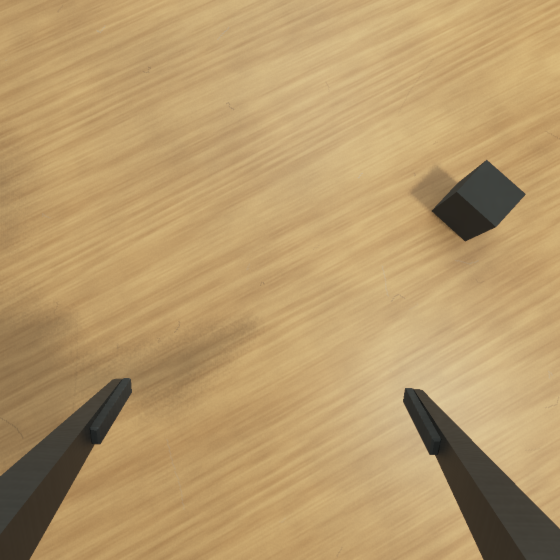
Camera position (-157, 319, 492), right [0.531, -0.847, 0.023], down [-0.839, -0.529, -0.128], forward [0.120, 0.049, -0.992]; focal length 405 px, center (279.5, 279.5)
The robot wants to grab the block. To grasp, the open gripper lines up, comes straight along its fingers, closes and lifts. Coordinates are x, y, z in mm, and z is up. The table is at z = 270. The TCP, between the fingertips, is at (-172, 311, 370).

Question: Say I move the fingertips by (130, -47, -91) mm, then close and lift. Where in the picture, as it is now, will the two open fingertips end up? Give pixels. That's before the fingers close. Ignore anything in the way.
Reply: (395, 203) and (539, 209)

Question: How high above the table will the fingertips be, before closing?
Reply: 9 mm

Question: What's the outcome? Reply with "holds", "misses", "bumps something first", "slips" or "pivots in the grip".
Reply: holds

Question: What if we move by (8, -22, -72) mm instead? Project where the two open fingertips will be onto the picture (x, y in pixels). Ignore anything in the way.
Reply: (232, 375) and (402, 381)

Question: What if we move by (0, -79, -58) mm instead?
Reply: (331, 467) and (516, 472)

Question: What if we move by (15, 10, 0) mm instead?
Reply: (133, 325) and (400, 334)

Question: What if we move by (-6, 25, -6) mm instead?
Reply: (60, 355) and (318, 365)

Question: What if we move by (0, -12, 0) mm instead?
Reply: (167, 407) and (439, 416)

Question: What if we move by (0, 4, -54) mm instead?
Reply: (166, 363) and (353, 370)

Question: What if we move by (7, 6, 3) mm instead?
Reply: (123, 353) and (399, 363)
